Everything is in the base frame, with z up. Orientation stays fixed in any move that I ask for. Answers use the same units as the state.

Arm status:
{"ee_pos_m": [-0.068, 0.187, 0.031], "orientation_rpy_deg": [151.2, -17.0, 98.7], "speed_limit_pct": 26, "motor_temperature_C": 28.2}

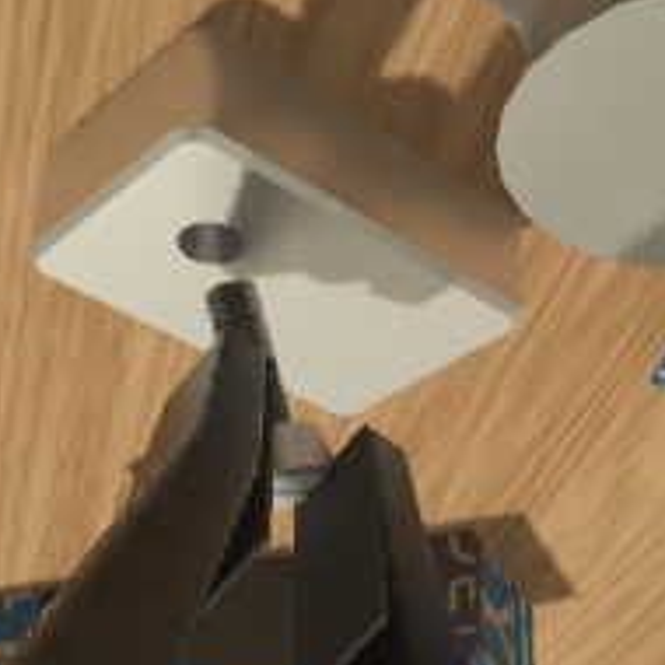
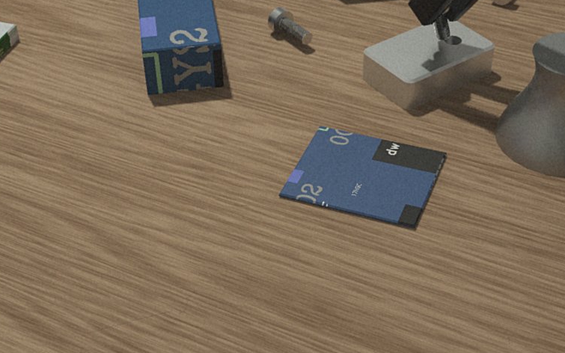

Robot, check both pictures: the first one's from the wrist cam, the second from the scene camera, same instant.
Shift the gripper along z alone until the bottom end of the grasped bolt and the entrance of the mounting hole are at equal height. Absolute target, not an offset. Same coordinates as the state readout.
[-0.068, 0.187, 0.028]

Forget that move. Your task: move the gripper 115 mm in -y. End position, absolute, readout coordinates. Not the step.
[-0.068, 0.072, 0.031]
